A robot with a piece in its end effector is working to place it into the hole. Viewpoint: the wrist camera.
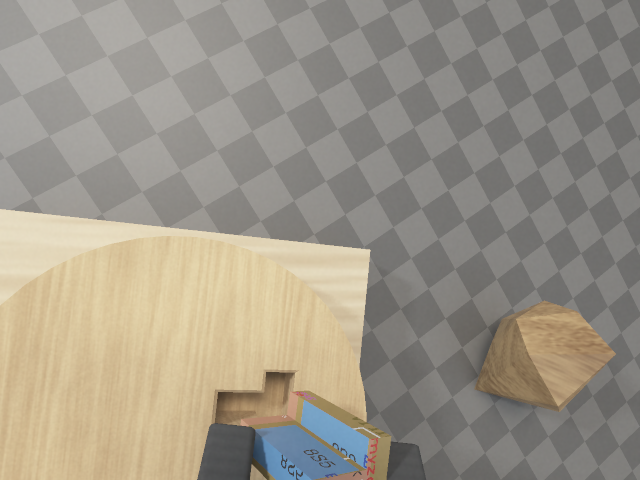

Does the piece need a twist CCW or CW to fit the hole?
It needs a 3° twist CCW.

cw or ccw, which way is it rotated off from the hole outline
cw

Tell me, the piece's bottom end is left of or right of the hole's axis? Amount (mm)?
right, 2.8 mm

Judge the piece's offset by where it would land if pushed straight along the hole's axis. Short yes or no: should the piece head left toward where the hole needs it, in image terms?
Yes

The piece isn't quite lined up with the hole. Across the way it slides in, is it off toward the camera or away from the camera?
away

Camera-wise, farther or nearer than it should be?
Farther

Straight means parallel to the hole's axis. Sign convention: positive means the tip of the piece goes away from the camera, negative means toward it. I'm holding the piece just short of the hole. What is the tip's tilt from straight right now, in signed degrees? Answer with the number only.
-8

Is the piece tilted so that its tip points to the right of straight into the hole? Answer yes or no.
no

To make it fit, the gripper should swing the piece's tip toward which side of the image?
Right
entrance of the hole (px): [255, 411]
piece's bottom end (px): [273, 430]
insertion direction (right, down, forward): [-0.26, 0.01, 0.97]
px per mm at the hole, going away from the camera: 3.3
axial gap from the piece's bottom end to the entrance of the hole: 13.8 mm
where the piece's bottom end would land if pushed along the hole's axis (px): [265, 410]
